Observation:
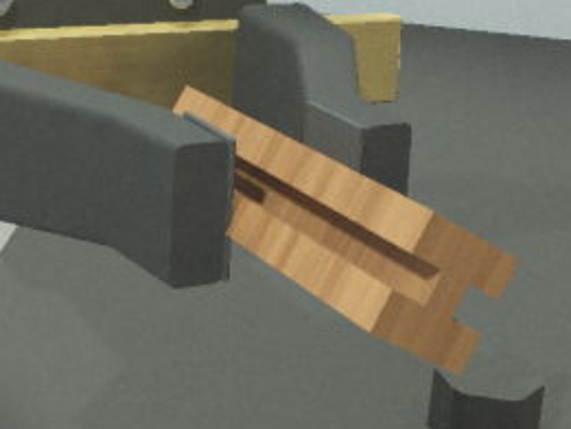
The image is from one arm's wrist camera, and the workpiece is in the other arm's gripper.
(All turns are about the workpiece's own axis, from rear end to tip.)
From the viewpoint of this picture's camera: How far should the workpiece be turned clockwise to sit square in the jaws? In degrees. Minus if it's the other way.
-30.0
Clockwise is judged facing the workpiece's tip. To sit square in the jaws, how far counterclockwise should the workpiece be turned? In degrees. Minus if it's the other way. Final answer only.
30.0
